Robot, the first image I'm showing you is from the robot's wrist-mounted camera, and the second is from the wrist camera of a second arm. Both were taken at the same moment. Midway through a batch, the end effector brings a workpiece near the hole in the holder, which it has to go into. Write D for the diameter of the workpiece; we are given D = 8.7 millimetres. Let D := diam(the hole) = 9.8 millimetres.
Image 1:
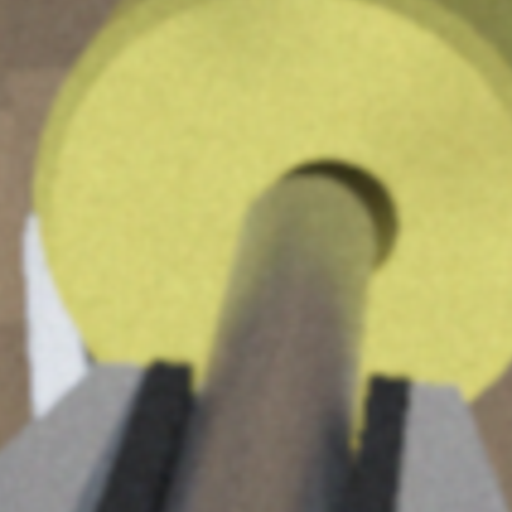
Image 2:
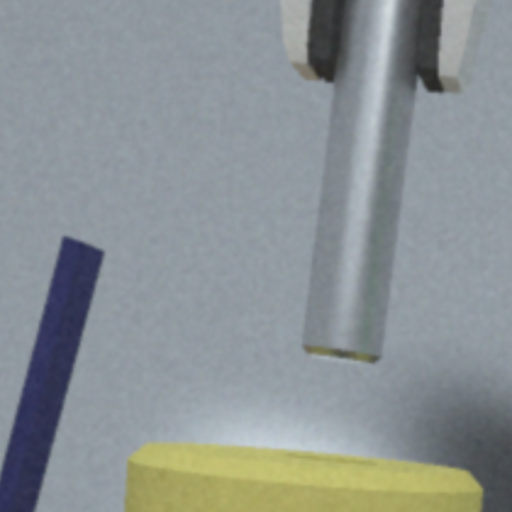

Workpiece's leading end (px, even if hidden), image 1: [307, 234]
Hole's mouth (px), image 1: [330, 223]
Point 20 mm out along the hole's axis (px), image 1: [301, 335]
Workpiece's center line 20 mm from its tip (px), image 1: [287, 351]
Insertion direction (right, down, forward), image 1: [-0.05, -0.36, 0.93]
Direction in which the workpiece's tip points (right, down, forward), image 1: [-0.09, -0.34, 0.93]
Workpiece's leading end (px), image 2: [340, 359]
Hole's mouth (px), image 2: [332, 459]
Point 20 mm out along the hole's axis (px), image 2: [348, 268]
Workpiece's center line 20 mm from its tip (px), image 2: [364, 172]
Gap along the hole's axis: 11 mm
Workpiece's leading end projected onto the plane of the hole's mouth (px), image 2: [332, 458]
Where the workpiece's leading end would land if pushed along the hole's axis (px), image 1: [323, 181]
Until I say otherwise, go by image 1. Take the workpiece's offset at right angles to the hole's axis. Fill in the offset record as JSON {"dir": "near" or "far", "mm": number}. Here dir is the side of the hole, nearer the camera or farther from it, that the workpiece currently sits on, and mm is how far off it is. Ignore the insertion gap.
{"dir": "near", "mm": 3}
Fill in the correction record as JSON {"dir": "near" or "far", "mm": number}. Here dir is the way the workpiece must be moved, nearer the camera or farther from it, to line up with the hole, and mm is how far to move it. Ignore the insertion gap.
{"dir": "far", "mm": 3}
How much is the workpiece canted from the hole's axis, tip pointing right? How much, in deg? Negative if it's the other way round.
-2
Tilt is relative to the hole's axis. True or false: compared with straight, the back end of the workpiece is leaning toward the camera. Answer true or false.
true
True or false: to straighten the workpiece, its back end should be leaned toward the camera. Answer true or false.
false
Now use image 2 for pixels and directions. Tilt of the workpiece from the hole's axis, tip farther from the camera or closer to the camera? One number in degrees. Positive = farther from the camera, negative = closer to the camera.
-1
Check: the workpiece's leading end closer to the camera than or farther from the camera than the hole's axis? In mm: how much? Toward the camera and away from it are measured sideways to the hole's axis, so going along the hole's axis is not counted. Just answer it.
3 mm farther
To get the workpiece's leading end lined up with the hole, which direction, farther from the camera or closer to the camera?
Closer
